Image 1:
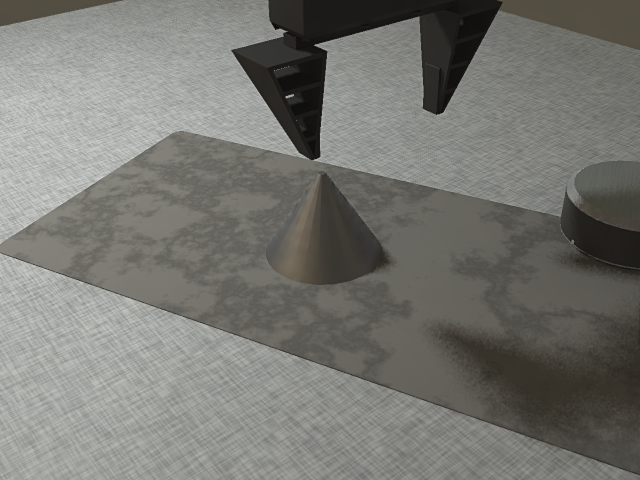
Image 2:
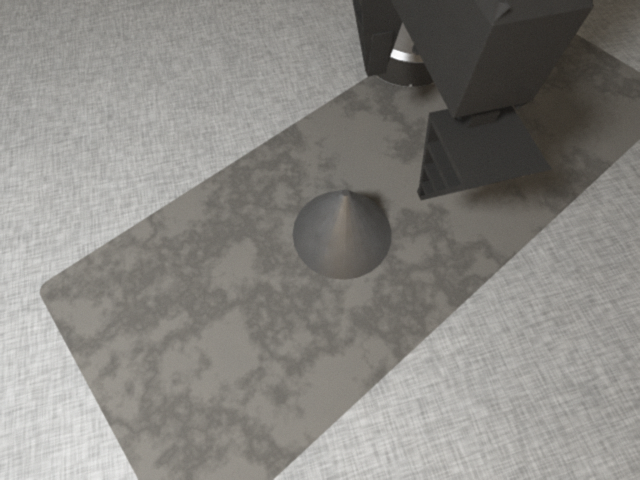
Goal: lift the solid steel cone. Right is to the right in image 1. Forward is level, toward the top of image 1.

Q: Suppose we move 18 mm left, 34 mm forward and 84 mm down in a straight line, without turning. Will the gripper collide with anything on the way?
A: Yes.
